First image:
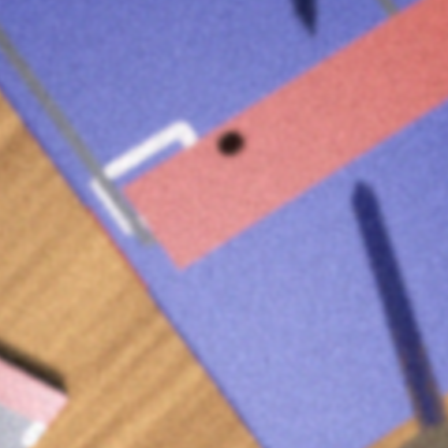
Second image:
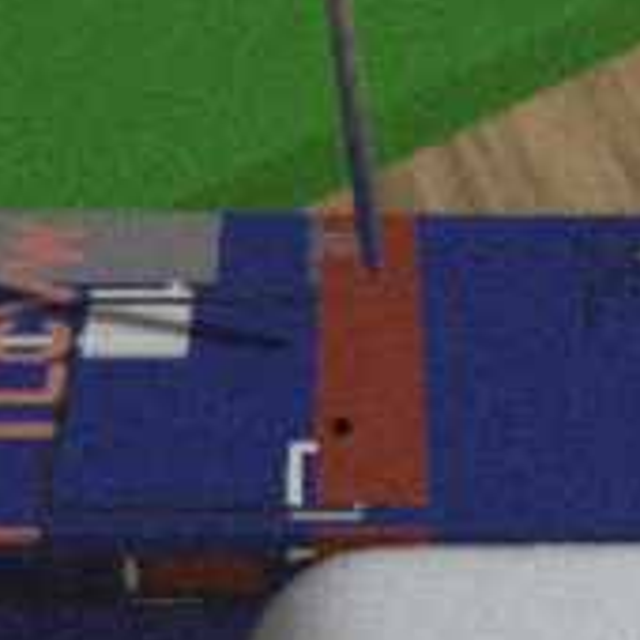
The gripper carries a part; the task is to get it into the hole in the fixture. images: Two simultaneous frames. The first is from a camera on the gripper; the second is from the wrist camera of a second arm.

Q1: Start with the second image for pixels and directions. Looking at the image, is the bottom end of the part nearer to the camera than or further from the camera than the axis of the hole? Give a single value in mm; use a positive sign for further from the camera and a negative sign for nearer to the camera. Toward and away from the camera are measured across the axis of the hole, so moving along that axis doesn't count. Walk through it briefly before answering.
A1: The second image: tip at [375, 282], hole at [338, 426]
The first image: tip at [357, 180], hole at [231, 143]
Let g be the gap along the axis, d the offset away from the second image's camera, and s the offset to the right in the second image
s ≈ 3.1 mm
In the second image it looks 12.7 mm out along the axis: 0.72 g + 0.7 d - 0.01 s = 12.7
In the first image it looks 8.4 mm across the axis (right is positive): 0.97 d + 0.23 s = 8.4
Solving: g = 10.0 mm, d = 7.9 mm
Final answer: +7.9
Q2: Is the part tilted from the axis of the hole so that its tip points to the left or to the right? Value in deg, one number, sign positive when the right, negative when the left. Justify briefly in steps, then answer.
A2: Tip at [375, 282]
20 mm back along its center line: [352, 99]
If it were straight, that would be at [379, 93]
The difference has a component of 26.7 px to the left
At about 12.31 px/mm, that's 26.7 / 12.31 = 2.2 mm
Its back end leans asin(2.2 / 20) = 6° that way, so its tip points to the right
Final answer: +6
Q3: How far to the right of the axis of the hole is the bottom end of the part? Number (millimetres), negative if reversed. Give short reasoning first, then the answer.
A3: Tip at [375, 282], hole at [338, 426]
Gap along the axis ≈ 10.0 mm
Pushed straight in, it lands at [374, 366]
Its miss has a component of 34.9 px to the right
Scale that way ≈ 11.18 px/mm
Offset = 34.9 / 11.18 = 3.1 mm
Final answer: +3.1
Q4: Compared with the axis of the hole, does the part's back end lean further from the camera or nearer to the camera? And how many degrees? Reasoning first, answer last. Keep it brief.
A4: If it were straight, the part would be seen about 50° from end-on
It's seen about 48° from end-on
Its back end leans 50 - 48 = 2° nearer to the camera, so its tip points further from the camera
Final answer: 2° nearer
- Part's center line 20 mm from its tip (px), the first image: [398, 312]
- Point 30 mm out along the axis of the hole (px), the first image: [301, 361]
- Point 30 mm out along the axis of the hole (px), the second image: [339, 150]
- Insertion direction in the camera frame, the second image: [-0.01, 0.78, 0.63]
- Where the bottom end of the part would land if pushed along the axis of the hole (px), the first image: [331, 119]
